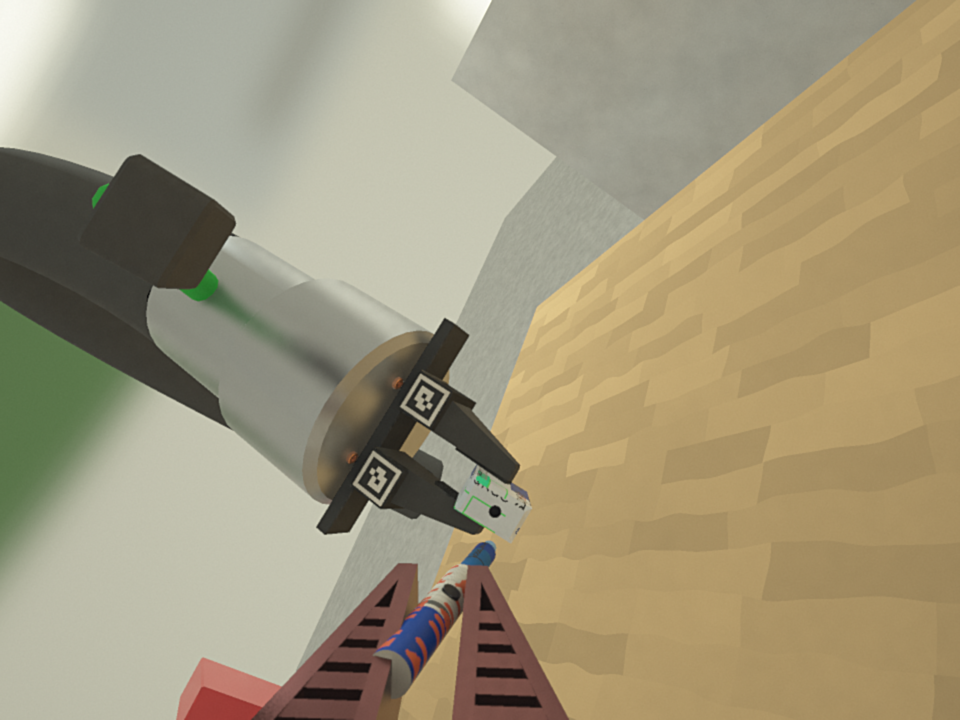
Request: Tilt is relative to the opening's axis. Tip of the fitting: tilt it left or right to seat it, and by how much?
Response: Left by 15°
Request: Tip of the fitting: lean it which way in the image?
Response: Left
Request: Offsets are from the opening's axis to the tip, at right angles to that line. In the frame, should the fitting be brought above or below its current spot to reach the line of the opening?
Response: Above
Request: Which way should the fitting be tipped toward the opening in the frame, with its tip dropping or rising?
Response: dropping
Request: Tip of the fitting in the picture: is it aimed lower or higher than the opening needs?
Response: higher
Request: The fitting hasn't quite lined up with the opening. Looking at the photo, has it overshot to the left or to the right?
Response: It has overshot to the left.
